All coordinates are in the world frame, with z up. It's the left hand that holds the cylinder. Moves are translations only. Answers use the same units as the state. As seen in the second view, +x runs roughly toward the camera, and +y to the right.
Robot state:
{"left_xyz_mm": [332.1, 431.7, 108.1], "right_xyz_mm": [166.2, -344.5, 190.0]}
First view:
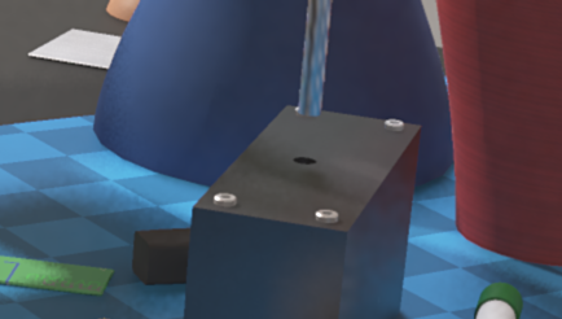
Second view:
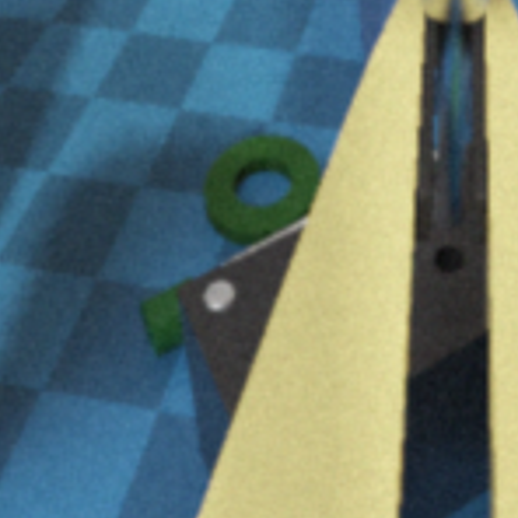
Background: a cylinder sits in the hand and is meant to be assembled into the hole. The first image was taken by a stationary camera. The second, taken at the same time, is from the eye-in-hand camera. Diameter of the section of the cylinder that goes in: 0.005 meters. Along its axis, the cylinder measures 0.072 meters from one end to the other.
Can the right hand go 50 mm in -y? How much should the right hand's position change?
[0.0, -50.0, 0.0]
